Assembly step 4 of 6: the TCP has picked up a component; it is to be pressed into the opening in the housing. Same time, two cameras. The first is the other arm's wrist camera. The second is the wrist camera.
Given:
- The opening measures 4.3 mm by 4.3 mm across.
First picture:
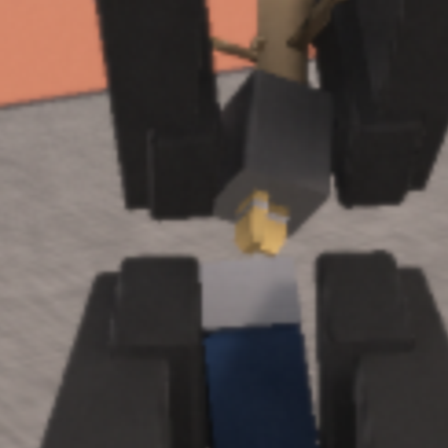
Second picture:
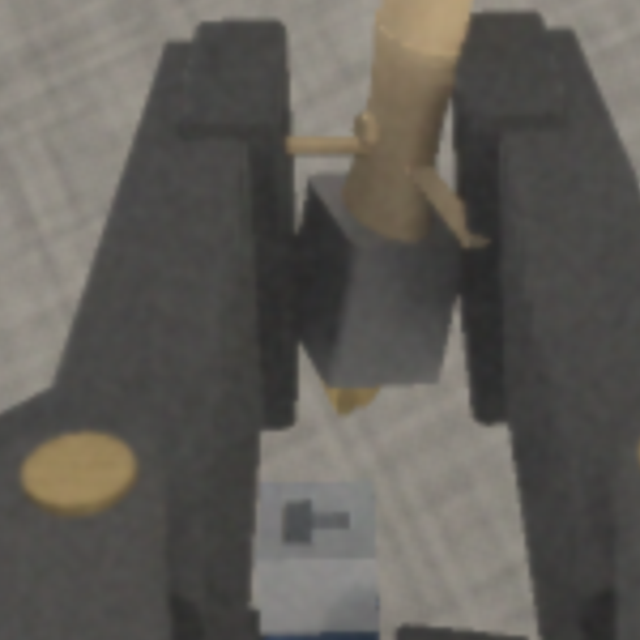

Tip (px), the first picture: (261, 251)
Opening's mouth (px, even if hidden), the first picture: (242, 280)
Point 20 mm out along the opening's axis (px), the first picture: (218, 71)
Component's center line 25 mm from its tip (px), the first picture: (286, 15)
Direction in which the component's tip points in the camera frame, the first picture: [-0.14, 0.80, -0.58]
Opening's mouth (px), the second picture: (316, 519)
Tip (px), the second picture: (348, 404)
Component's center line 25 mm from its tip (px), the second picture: (414, 64)
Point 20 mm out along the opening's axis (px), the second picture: (302, 246)
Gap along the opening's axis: 5.0 mm
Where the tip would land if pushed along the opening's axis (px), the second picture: (351, 468)
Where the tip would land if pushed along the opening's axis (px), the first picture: (267, 305)
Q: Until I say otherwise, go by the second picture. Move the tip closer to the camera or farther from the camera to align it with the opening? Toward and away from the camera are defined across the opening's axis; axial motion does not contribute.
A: Closer
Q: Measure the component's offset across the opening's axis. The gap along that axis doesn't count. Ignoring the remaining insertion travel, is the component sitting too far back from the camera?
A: Yes.
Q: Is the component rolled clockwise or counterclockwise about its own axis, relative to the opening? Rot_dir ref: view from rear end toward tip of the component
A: Counterclockwise
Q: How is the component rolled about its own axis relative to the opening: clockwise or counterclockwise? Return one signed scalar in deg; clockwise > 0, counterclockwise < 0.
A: -20
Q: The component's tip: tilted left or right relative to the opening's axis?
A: Left
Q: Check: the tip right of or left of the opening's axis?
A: Right
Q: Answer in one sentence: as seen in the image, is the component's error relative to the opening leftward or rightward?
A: Its error is rightward.
